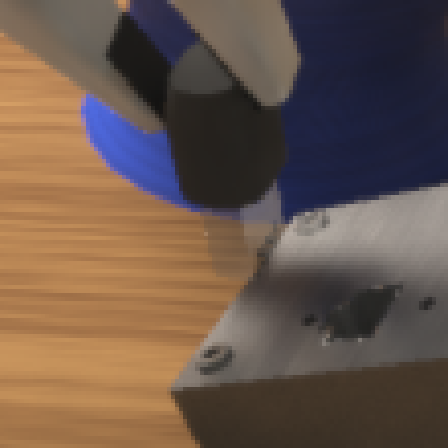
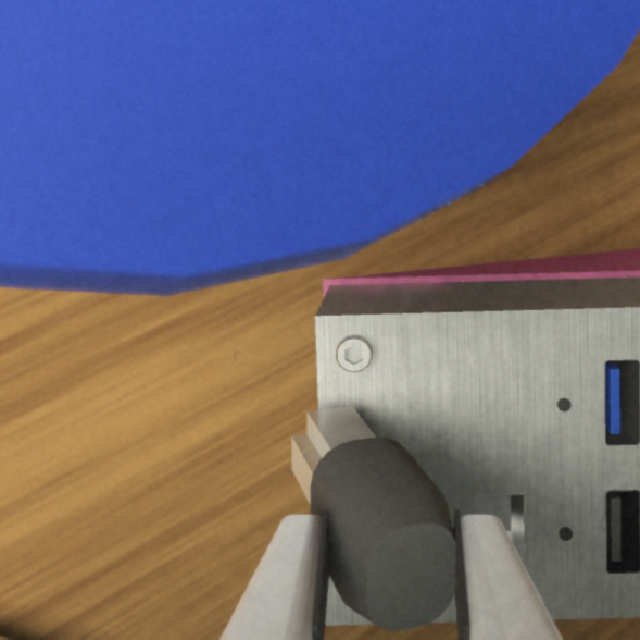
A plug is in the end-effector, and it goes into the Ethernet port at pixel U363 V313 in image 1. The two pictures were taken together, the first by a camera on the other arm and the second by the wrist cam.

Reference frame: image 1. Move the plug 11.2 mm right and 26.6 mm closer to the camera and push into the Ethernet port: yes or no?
No. Swing the plug's back end 11 degrees left and 18 degrees farther from the camera, pivoting on its tip. Then make that move, and push it straight in.
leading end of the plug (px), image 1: [250, 254]
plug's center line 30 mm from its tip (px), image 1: [216, 84]
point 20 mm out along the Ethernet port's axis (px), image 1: [308, 185]
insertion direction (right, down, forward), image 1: [0.43, 0.75, 0.51]
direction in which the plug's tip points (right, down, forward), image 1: [0.20, 0.62, 0.76]
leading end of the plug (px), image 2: [329, 446]
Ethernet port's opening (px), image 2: [500, 535]
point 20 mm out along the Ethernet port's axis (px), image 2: [519, 603]
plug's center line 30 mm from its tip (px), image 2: [402, 561]
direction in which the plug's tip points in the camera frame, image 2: [-0.34, -0.20, 0.92]
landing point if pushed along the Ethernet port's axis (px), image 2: [330, 438]
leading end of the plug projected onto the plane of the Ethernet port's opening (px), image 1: [260, 275]
